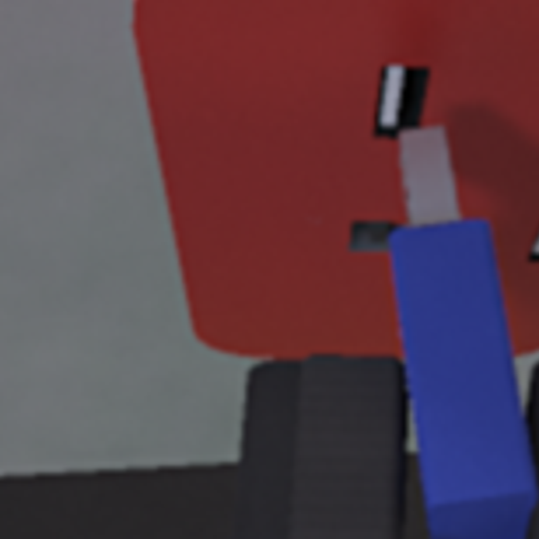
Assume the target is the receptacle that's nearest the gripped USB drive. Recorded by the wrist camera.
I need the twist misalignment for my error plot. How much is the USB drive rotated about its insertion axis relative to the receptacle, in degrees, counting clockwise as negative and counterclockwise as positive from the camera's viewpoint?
9°
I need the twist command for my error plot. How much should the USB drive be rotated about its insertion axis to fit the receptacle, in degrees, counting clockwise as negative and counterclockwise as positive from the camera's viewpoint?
-9°
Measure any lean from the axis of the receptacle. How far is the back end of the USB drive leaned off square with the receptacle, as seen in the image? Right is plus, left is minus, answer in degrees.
5°
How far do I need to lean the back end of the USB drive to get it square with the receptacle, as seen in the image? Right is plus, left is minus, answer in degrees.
-5°
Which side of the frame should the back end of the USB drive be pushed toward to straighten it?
Left
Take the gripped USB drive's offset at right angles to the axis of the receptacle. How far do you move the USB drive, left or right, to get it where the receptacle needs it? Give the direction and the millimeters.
2.0 mm left
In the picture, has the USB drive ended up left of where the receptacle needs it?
No
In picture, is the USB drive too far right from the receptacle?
Yes
